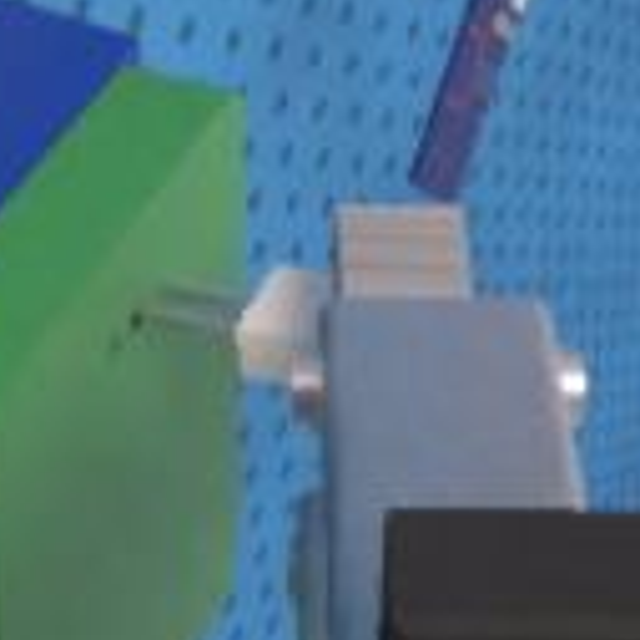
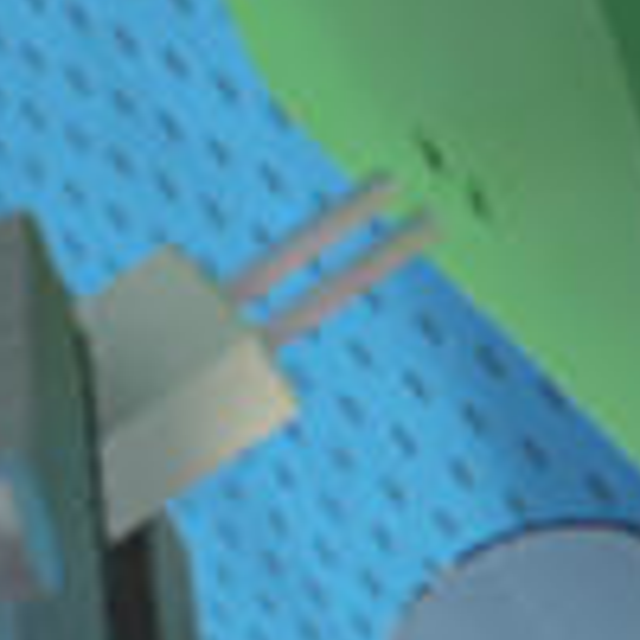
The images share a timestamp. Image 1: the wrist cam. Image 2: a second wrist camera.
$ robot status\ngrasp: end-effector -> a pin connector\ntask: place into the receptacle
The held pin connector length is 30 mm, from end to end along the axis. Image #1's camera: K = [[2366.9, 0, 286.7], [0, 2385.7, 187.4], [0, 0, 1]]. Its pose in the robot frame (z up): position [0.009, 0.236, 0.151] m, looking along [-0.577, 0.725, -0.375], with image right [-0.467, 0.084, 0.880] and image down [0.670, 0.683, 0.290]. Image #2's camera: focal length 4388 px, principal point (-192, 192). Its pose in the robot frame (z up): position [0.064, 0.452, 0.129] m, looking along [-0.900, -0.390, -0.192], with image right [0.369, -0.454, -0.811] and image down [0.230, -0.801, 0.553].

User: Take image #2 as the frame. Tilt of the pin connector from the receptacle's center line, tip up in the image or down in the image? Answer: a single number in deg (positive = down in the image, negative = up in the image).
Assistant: -4
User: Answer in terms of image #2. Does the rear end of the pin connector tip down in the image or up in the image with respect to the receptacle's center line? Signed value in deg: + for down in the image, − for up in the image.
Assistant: 4
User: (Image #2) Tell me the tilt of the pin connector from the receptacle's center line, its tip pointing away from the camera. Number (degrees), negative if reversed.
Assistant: -3
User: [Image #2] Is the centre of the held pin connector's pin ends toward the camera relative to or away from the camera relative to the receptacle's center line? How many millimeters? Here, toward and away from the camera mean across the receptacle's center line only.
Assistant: 3.0 mm away
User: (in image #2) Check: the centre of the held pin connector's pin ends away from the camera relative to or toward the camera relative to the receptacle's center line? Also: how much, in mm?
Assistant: 3.0 mm away
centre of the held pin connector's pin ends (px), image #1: (151, 299)
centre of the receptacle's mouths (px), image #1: (126, 333)
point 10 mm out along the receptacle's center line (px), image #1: (247, 367)
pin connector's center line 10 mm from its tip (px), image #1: (273, 322)
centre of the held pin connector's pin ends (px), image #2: (413, 199)
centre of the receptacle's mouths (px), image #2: (451, 176)
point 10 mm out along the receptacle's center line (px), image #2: (235, 305)
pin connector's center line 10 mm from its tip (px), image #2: (207, 342)
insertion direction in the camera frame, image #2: [0.86, -0.50, 0.10]
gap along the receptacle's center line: 1.1 mm
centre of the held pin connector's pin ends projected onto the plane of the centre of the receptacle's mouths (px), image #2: (436, 185)
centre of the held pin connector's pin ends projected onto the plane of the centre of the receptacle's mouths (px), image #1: (138, 296)
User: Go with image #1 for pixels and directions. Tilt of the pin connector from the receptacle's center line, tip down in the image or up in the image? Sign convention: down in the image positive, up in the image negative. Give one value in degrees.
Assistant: 4
